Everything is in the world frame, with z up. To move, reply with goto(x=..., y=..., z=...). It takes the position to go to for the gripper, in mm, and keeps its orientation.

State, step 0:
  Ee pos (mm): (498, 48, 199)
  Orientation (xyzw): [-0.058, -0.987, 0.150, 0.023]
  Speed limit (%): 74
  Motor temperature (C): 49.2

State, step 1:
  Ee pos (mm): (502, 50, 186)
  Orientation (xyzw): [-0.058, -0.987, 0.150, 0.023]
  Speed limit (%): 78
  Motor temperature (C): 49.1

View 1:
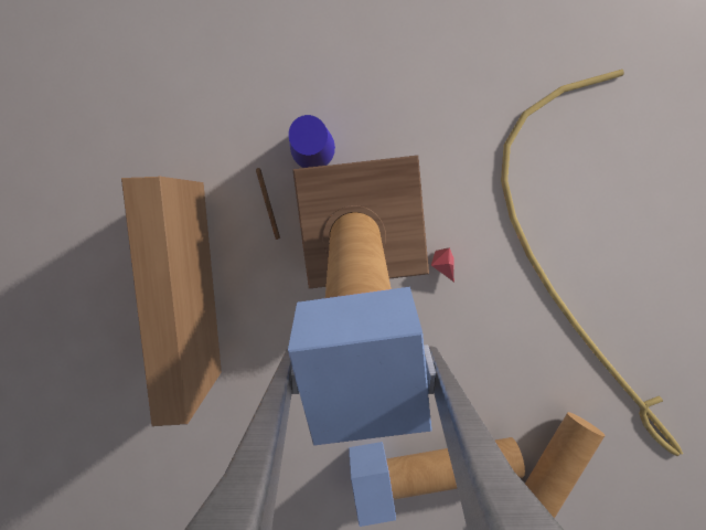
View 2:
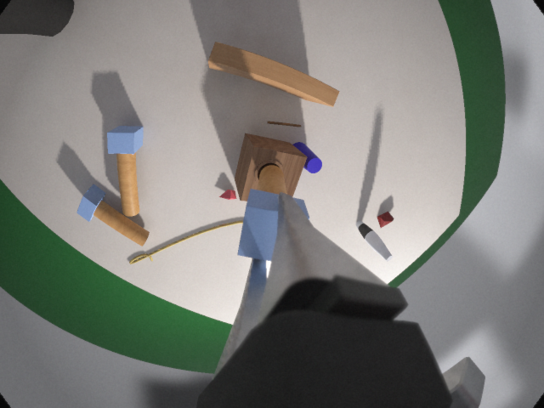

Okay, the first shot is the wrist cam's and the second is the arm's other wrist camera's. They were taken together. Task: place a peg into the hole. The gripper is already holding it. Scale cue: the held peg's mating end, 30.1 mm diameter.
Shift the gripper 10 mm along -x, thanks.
goto(x=492, y=50, z=186)

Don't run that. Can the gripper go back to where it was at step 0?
goto(x=498, y=48, z=199)
